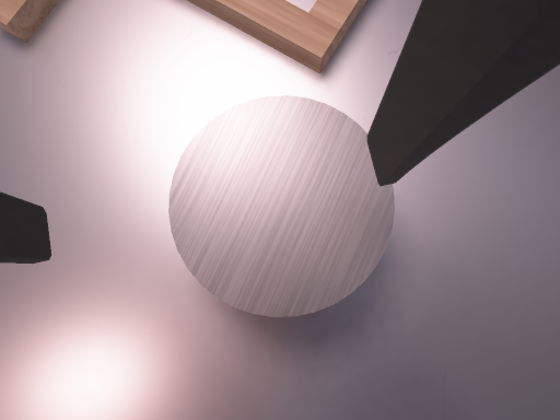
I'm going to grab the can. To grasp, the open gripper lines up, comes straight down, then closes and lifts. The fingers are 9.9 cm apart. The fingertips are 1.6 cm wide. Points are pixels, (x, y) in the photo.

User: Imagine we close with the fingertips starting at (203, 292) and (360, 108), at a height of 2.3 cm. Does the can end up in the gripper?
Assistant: Yes.
